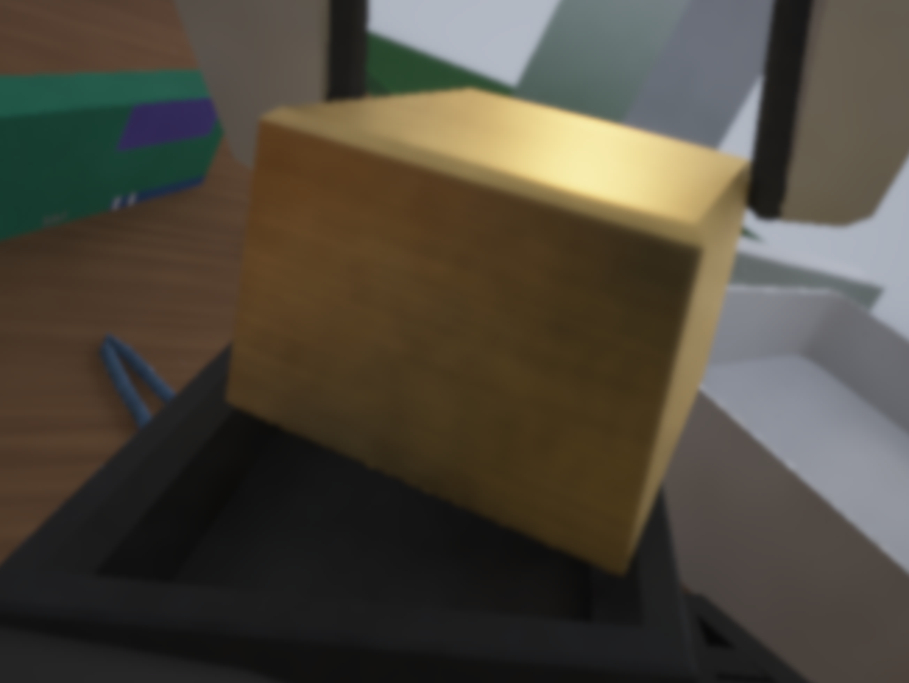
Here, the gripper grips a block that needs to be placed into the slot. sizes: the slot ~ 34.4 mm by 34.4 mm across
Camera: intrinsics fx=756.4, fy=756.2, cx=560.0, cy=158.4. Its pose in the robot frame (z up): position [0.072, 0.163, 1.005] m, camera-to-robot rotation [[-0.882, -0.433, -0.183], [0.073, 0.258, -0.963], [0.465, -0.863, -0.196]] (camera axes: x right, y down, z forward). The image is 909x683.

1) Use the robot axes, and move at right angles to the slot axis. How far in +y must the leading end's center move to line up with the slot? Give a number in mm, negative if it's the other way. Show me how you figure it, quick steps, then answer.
Move right ≈ -7.8 mm, along [-0.92, -0.02, 0.38]
Move away from the camera ≈ -0.8 mm, along [0.00, -1.00, -0.06]
y: -7.8 × -0.02 + -0.8 × -1.0 = 1.0 mm
Answer: 1.0
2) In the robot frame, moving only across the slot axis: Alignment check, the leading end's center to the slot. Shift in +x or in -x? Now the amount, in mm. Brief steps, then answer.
Move right ≈ -7.8 mm, along [-0.92, -0.02, 0.38]
Move away from the camera ≈ -0.8 mm, along [0.00, -1.00, -0.06]
x: -7.8 × -0.92 + -0.8 × 0.0 = 7.2 mm
Answer: +x, 7.2 mm
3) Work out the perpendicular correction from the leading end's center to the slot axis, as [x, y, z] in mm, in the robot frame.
[7.2, 1.0, -2.9]
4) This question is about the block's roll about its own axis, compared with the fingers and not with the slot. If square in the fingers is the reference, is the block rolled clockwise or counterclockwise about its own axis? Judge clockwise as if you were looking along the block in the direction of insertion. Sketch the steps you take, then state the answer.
Across its leading end, its midline runs from x=357, y=342 to x=659, y=457
Square in the fingers, that would run from x=333, y=364 to x=662, y=427
So it's rolled about 19° clockwise
Answer: clockwise
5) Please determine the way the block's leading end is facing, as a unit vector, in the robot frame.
[-0.28, 0.04, -0.96]
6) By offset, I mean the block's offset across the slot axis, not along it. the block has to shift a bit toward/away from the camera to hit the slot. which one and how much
toward, 0.8 mm
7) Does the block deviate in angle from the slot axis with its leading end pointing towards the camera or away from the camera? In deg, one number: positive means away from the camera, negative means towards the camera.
1
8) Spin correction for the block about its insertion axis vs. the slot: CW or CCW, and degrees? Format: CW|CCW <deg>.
CCW 19
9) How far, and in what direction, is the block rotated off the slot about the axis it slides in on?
19 degrees clockwise
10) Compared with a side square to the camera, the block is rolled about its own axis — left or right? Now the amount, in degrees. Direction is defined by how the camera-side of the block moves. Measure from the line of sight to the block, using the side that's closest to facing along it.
left, 19°
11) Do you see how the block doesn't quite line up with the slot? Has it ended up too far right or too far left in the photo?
It's ended up too far right.
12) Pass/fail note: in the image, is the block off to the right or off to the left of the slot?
Off to the right
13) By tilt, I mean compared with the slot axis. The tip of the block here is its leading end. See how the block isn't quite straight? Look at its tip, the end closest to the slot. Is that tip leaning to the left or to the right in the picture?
Left
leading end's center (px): x=498, y=396
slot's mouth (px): x=407, y=431
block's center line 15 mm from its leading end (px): x=530, y=238
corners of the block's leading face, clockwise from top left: x=243, y=411, x=435, y=295, x=691, y=384, x=609, y=572
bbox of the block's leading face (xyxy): [243, 295, 691, 572]
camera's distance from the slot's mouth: 7.2 cm
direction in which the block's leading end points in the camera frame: [-0.19, 0.96, 0.20]
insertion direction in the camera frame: [-0.09, 0.98, 0.20]
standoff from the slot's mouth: 3.2 mm
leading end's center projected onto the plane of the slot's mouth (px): x=496, y=428
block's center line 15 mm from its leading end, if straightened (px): x=511, y=235
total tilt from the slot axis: 6°
